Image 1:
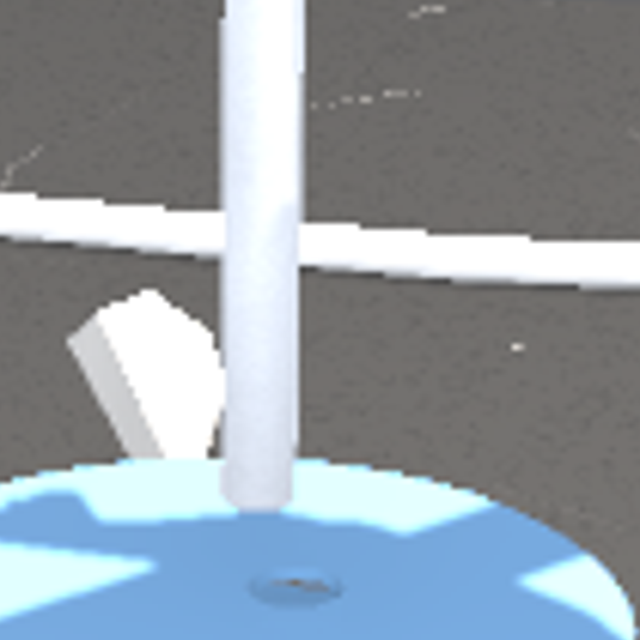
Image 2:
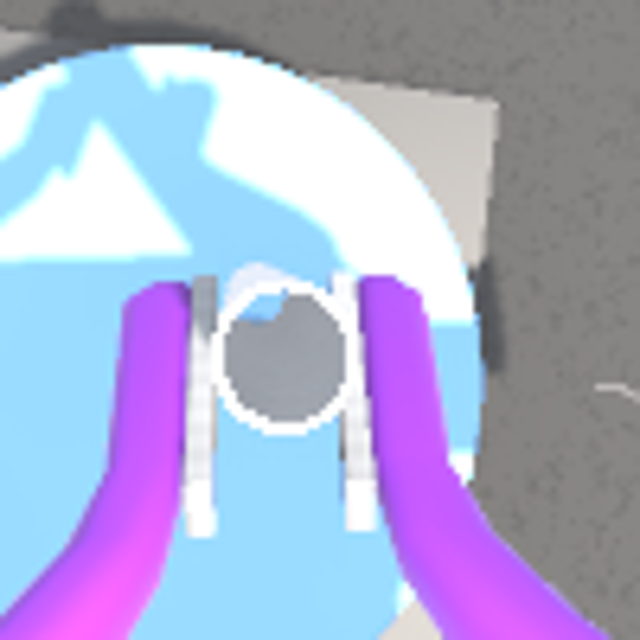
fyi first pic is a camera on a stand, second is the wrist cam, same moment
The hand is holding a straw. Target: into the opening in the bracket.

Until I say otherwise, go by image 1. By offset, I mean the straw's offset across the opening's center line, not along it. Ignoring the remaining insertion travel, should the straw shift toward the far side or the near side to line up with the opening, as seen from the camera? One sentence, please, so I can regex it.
It should shift toward the near side.
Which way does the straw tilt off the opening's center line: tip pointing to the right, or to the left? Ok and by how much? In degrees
1° left
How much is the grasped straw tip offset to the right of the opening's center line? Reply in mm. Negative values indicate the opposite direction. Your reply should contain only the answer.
-4.1
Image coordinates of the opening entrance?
(295, 587)
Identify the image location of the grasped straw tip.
(258, 496)
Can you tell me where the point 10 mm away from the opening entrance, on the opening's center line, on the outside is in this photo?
(295, 505)
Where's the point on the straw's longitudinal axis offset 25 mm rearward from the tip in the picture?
(260, 286)
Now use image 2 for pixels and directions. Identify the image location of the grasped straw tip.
(257, 294)
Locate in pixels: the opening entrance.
(249, 354)
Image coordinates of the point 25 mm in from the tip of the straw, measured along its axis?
(259, 300)
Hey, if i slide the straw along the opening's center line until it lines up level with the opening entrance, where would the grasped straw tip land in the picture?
(257, 293)
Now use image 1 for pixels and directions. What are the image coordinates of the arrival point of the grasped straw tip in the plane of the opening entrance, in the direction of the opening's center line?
(258, 559)
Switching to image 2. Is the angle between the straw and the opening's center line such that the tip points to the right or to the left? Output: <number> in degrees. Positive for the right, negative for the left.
-1
